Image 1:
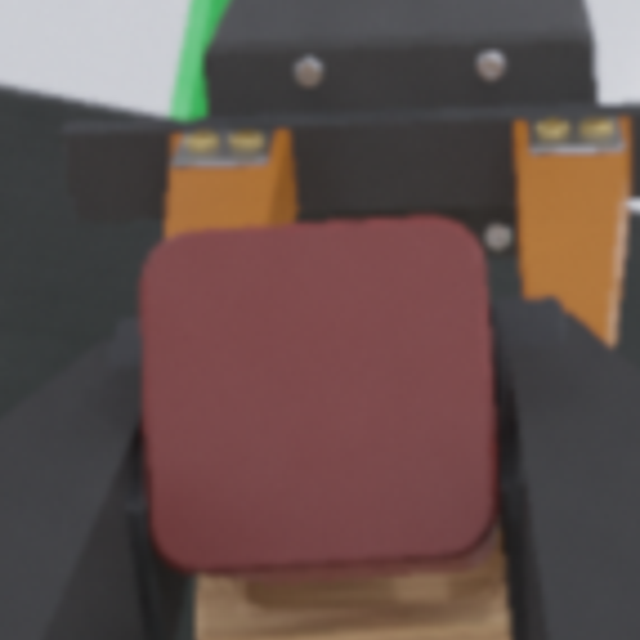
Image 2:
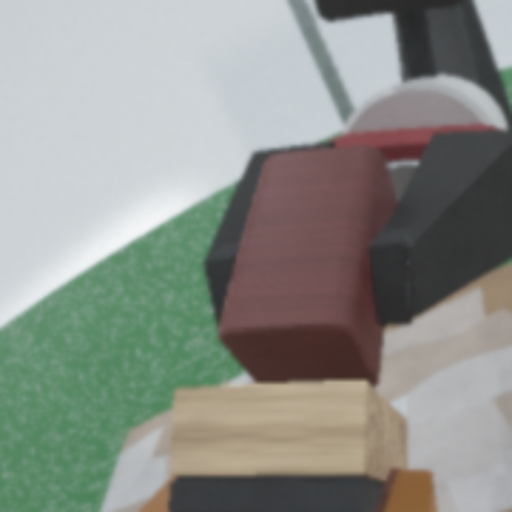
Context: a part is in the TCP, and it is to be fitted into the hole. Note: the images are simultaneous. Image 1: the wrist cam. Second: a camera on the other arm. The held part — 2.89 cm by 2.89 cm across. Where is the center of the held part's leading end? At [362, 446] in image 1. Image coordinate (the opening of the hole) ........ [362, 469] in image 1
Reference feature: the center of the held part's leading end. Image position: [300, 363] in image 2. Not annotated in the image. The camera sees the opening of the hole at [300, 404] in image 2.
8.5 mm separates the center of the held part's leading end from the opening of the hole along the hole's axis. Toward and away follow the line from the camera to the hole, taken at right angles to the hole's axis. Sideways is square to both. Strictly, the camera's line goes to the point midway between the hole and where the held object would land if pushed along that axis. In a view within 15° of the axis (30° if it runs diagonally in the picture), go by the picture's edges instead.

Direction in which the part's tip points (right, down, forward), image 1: [-0.02, 0.16, 0.99]

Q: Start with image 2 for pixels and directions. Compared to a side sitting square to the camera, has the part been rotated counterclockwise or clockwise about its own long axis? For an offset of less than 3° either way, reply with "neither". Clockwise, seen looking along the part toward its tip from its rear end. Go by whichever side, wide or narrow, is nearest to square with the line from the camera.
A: Clockwise
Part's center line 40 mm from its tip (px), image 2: [329, 211]
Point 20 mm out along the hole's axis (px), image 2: [306, 310]

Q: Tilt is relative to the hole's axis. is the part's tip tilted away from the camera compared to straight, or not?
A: no

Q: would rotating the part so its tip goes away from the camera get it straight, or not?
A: yes

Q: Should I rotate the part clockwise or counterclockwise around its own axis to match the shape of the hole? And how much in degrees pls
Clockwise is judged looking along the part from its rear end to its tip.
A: 0°
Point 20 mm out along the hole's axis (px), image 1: [348, 412]

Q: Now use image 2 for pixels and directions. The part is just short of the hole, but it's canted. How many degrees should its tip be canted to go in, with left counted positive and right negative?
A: -5°
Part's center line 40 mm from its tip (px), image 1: [326, 402]
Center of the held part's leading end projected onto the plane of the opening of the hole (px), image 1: [367, 469]

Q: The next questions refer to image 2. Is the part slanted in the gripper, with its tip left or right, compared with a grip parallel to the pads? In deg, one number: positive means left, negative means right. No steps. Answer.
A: 1
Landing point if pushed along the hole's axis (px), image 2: [298, 404]

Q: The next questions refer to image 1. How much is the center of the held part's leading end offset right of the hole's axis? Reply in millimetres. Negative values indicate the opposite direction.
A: 0.6
